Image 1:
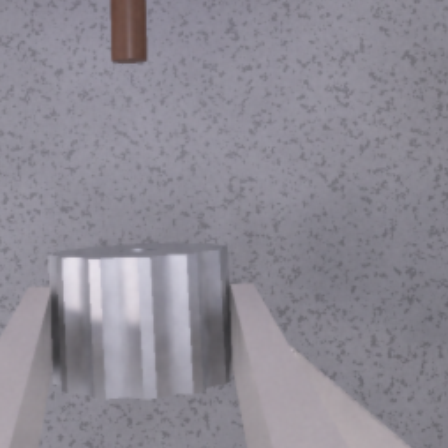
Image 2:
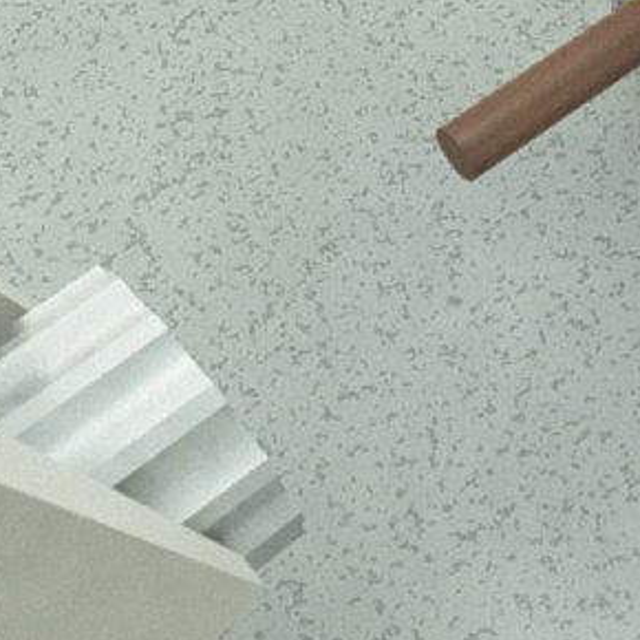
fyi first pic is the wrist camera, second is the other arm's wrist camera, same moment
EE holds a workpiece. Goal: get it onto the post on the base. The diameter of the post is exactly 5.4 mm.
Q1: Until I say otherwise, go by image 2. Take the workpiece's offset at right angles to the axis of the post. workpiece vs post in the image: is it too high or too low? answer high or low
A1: low

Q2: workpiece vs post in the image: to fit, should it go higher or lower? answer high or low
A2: high

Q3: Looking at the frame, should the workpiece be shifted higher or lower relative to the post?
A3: Higher

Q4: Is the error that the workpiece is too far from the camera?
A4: Yes

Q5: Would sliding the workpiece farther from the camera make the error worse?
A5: Yes
